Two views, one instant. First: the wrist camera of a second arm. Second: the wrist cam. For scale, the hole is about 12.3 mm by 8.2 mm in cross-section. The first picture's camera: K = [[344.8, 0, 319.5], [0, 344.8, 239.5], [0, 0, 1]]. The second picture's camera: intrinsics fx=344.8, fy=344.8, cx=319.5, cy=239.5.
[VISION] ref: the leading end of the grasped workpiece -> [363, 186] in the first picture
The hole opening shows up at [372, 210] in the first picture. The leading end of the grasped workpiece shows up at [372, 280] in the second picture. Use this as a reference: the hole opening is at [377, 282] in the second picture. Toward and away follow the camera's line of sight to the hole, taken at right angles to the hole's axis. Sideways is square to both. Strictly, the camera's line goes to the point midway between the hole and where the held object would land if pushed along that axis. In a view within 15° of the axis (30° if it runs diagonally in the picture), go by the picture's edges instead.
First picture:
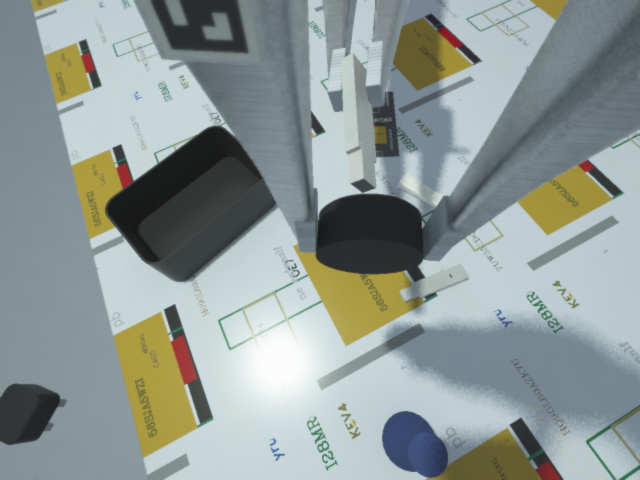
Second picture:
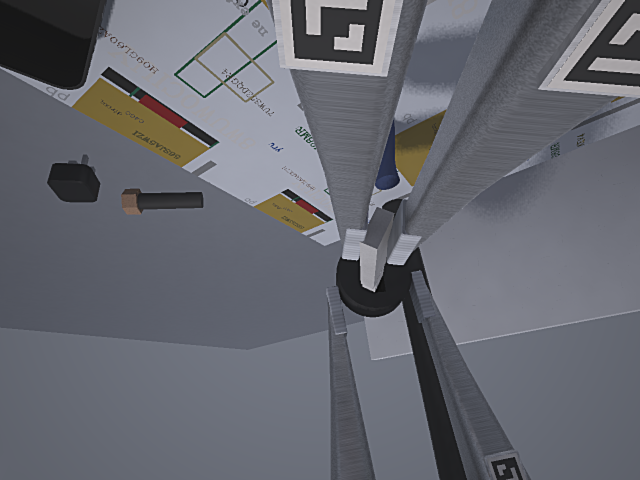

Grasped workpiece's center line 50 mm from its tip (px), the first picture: [357, 100]
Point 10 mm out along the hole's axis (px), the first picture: [372, 191]
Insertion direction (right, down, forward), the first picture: [-0.07, 0.93, -0.37]
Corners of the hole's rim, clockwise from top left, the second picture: [369, 273], [382, 272], [385, 291], [372, 292]
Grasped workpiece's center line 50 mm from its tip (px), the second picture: [375, 249]
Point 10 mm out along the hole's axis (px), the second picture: [379, 277]
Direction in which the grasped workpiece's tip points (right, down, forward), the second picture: [0.12, 0.39, 0.91]
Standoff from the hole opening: 11.3 mm
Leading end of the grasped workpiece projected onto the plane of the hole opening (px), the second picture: [370, 286]
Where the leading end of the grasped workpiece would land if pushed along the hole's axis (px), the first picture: [362, 208]
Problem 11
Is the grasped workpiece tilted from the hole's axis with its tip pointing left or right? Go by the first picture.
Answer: Right
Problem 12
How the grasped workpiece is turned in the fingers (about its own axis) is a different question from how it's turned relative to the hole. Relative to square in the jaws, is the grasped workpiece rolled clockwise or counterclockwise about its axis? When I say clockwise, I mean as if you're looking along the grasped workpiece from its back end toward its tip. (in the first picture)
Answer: Clockwise
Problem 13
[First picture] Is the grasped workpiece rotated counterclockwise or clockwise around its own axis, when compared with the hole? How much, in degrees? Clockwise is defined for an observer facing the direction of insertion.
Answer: Clockwise, 32 degrees
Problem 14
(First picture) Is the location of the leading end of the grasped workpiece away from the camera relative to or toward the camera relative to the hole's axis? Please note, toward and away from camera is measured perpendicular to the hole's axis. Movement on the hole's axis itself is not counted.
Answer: Toward
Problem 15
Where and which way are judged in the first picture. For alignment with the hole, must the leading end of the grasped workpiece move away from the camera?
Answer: Yes
